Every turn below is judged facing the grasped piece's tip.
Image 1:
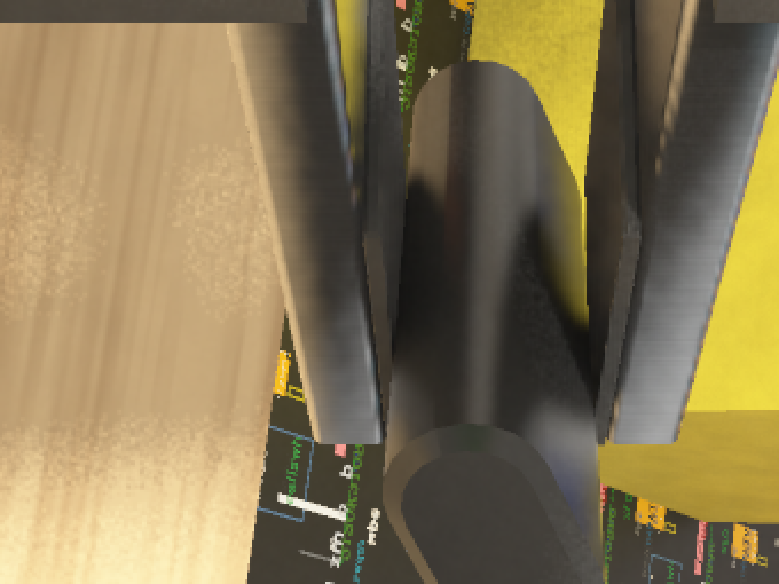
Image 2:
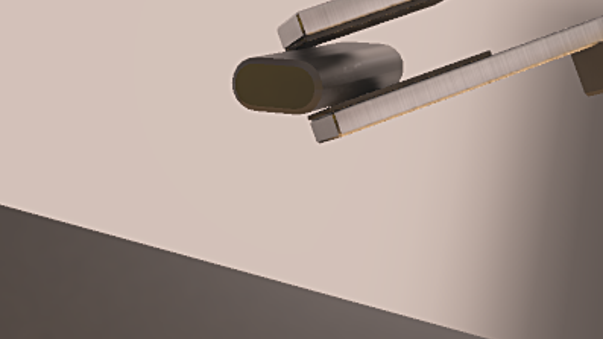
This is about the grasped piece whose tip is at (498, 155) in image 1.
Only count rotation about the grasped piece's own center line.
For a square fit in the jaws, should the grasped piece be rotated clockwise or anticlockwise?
anticlockwise
